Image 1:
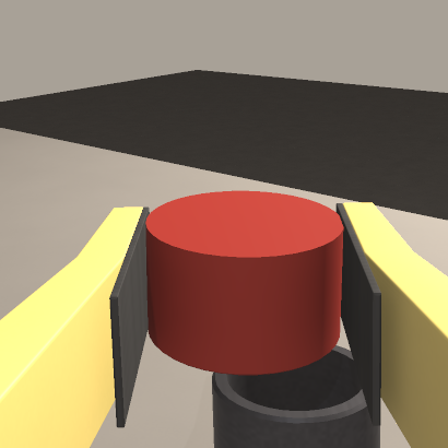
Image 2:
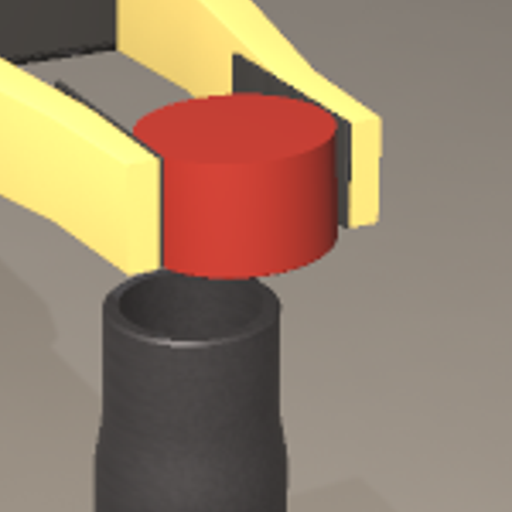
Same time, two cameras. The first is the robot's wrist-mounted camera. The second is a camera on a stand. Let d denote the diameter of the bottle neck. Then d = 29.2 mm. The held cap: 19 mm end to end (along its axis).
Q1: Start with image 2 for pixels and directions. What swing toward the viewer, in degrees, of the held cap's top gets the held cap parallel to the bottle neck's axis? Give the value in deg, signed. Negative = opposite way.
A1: 1
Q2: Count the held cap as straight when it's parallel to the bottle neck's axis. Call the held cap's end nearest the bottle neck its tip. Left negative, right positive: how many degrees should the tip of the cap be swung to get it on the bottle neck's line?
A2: -2°
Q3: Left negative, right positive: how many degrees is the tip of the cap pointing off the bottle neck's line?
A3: 2°
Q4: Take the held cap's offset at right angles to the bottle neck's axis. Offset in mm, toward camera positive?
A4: -4.7 mm
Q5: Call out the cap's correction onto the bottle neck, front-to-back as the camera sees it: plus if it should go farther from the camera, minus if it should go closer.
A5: -4.7 mm
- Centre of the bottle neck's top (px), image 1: [295, 374]
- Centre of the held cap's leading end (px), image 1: [243, 326]
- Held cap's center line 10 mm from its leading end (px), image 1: [243, 272]
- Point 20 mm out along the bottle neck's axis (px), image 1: [293, 265]
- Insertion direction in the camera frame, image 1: [0.03, 0.98, 0.17]
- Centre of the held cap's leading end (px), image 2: [237, 238]
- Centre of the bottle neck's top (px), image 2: [191, 302]
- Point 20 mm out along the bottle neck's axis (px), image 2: [192, 188]
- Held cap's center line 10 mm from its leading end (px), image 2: [236, 181]
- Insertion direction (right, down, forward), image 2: [-0.02, 0.96, 0.28]
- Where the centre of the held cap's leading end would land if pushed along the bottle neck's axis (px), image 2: [237, 290]
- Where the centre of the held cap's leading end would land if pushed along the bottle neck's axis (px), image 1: [244, 377]
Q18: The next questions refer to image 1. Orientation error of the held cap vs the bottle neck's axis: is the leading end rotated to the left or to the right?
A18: Left
